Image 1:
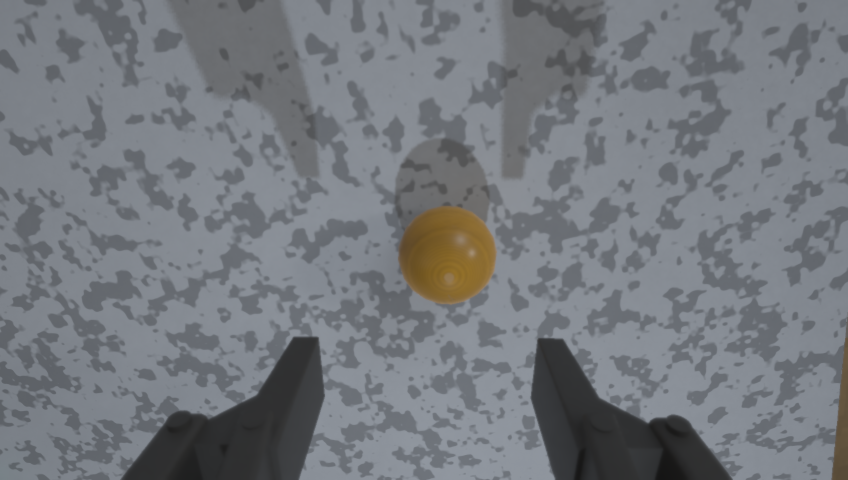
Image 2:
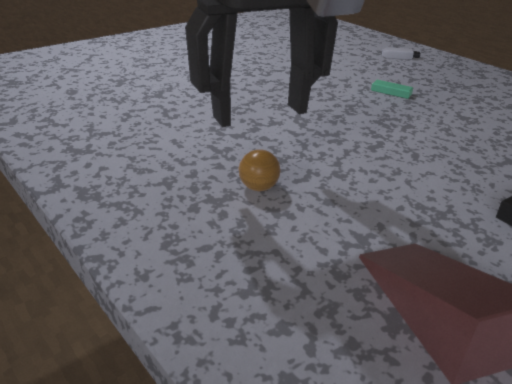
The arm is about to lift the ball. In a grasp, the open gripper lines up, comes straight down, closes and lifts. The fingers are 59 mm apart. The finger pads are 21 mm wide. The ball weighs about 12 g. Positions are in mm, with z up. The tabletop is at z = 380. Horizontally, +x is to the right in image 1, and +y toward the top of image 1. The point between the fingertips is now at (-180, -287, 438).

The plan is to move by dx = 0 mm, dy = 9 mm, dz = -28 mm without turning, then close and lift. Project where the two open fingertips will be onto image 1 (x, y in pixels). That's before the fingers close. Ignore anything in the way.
(337, 289) and (517, 290)

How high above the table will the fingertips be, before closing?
30 mm

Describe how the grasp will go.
It slips out of the fingers as they lift.

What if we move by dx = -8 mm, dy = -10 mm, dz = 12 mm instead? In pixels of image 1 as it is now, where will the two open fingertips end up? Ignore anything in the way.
(284, 429) and (509, 431)

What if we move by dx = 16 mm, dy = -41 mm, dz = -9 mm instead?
(385, 451) and (563, 452)

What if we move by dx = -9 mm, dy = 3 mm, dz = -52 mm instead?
(327, 274) and (481, 275)

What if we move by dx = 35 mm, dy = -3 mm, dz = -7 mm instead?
(446, 362) and (647, 363)

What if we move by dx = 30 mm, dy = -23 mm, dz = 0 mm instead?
(430, 432) and (629, 433)
